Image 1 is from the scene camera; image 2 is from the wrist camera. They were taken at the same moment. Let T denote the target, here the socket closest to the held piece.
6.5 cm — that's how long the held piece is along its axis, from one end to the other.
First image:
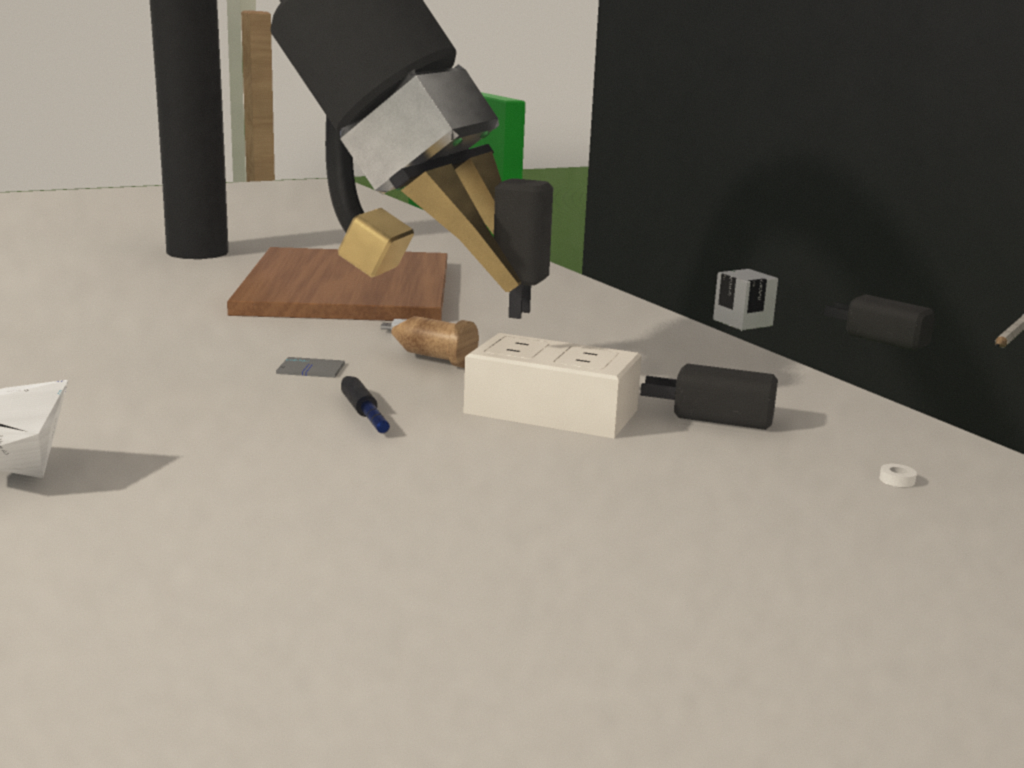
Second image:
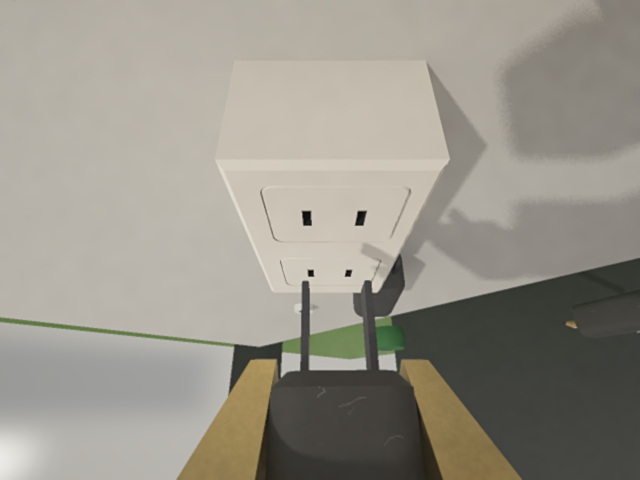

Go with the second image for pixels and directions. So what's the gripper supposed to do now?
It's lined up and straight, so guide it straight in.
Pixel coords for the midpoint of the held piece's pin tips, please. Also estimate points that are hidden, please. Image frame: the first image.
(519, 315)
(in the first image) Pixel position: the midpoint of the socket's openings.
(517, 347)
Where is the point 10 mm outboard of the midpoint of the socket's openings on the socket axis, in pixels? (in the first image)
(518, 327)
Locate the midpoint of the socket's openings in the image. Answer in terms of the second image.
(333, 218)
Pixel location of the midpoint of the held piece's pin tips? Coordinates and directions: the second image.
(335, 284)
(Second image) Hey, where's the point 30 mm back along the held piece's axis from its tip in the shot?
(341, 454)
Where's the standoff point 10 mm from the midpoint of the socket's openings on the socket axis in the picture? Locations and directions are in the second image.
(334, 257)
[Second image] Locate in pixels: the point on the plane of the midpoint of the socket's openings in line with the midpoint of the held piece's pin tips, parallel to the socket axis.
(334, 218)
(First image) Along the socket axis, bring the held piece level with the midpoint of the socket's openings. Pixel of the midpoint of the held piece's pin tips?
(517, 347)
